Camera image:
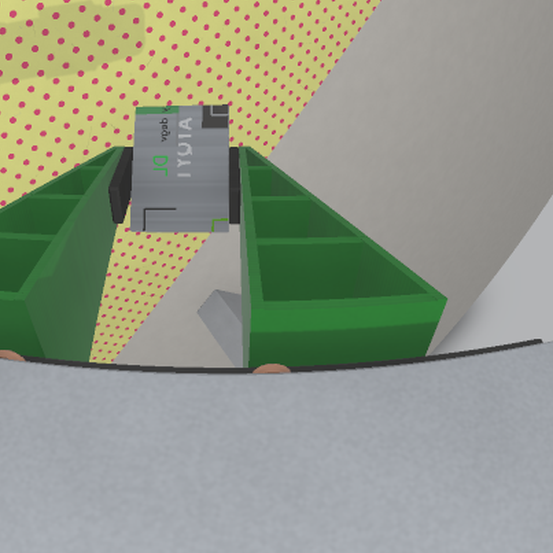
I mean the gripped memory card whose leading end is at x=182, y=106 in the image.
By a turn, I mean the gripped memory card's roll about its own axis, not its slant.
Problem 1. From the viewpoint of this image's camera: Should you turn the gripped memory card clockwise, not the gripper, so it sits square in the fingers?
yes
